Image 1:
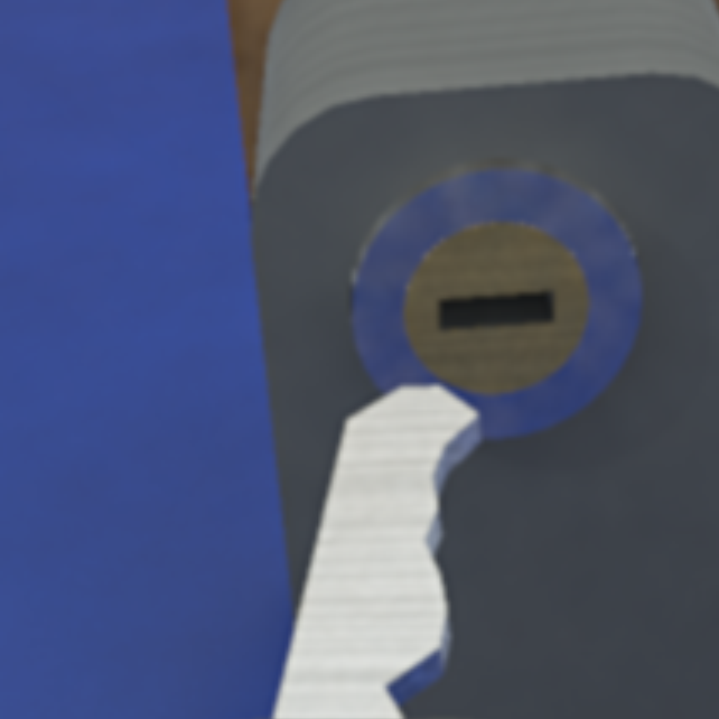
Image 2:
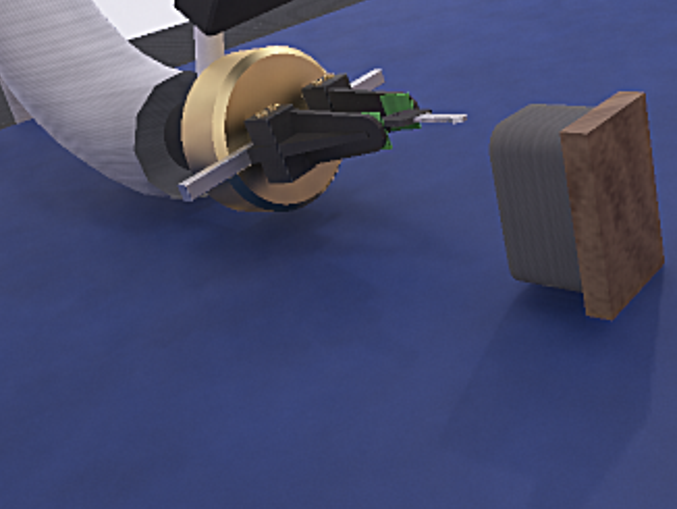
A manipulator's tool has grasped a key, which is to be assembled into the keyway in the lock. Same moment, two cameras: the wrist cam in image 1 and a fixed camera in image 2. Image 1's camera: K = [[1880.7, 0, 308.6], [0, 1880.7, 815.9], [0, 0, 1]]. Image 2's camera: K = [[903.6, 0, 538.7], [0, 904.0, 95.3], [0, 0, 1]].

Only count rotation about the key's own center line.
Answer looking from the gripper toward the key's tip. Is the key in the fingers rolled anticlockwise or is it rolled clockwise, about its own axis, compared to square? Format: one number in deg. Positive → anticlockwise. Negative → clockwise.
+9.6

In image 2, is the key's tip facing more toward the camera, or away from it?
toward
